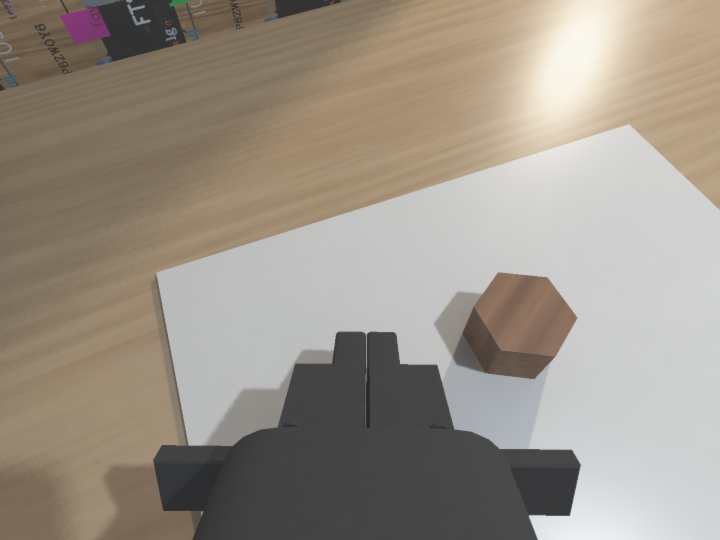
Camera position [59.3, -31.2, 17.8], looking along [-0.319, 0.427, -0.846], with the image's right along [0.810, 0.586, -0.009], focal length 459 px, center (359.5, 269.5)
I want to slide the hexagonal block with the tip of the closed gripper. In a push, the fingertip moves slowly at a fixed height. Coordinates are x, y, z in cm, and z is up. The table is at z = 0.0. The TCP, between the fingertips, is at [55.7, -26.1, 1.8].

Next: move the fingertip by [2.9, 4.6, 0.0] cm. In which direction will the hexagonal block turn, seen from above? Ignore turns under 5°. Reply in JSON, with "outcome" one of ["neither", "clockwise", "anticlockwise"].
{"outcome": "clockwise"}

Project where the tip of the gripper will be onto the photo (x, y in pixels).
[494, 308]

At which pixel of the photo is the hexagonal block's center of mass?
[516, 325]

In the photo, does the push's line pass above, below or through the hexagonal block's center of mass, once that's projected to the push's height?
Above it
